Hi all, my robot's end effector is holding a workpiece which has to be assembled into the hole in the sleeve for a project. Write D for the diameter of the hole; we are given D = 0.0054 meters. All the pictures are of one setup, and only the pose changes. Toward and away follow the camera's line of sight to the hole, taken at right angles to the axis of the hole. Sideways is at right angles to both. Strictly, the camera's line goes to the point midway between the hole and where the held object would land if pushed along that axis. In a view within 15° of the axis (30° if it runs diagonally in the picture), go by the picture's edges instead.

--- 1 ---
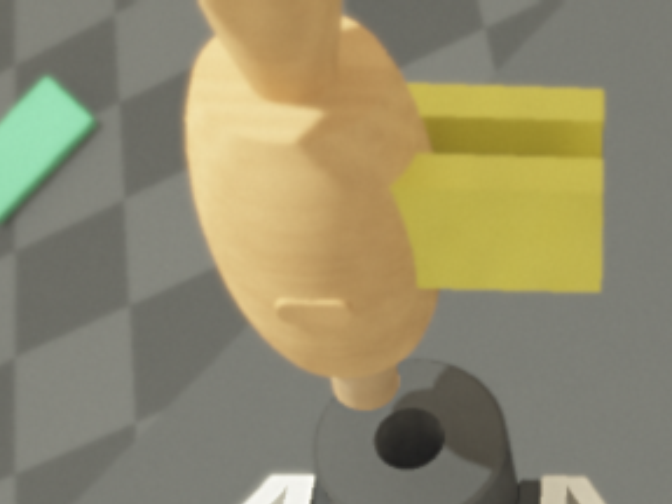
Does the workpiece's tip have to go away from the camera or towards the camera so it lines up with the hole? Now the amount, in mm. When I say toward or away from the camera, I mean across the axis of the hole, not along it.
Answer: 2.6 mm towards
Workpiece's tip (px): (367, 385)

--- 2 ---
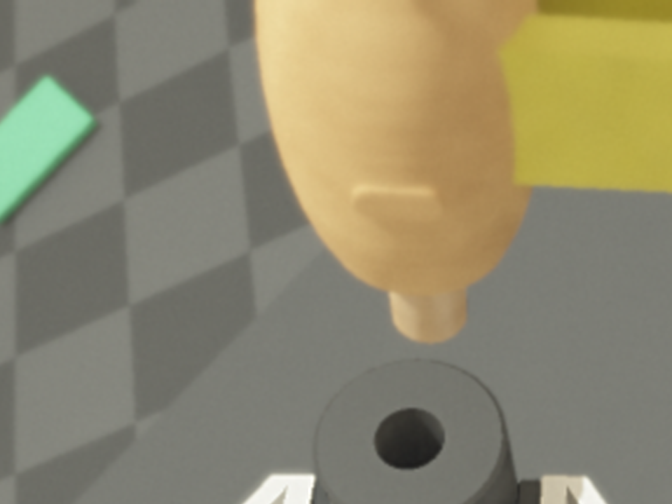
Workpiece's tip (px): (430, 315)

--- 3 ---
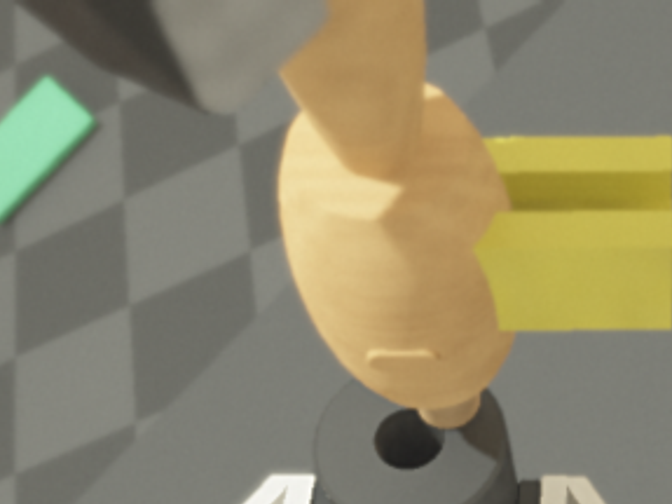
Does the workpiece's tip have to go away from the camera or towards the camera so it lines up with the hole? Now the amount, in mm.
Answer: 2.0 mm towards
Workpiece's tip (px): (448, 402)
